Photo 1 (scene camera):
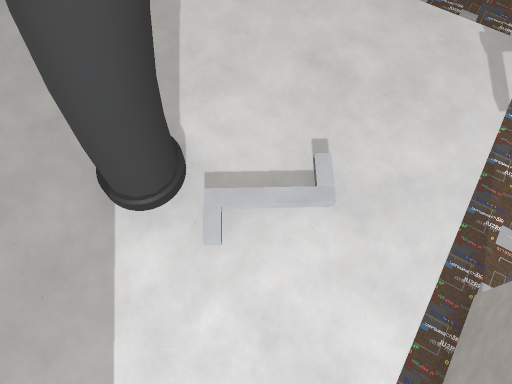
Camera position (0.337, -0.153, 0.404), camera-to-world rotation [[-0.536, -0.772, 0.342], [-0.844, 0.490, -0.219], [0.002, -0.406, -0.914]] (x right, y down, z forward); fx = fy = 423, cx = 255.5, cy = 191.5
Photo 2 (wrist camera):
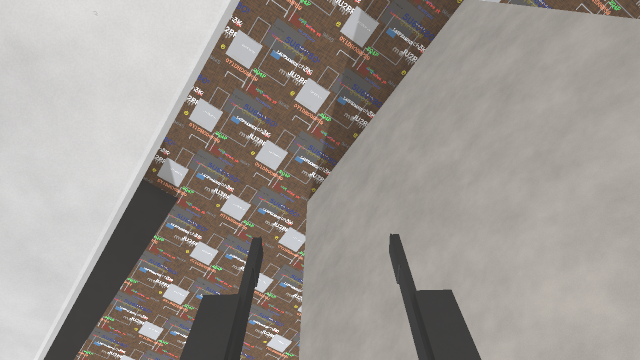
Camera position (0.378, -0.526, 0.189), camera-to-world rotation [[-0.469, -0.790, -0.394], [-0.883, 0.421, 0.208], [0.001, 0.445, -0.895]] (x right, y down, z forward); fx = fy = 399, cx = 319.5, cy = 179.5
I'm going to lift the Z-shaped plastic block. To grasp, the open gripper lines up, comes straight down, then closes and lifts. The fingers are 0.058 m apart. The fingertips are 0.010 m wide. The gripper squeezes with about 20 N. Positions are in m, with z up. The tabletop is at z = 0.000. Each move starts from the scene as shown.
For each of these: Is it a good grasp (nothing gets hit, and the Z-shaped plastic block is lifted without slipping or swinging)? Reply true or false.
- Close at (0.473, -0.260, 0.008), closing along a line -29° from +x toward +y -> true
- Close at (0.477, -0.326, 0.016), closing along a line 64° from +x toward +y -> false
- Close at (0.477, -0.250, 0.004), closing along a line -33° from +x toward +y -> true
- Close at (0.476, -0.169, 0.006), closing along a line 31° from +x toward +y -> false
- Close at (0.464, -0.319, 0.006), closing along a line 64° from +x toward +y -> true
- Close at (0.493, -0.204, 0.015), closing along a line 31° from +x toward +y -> false
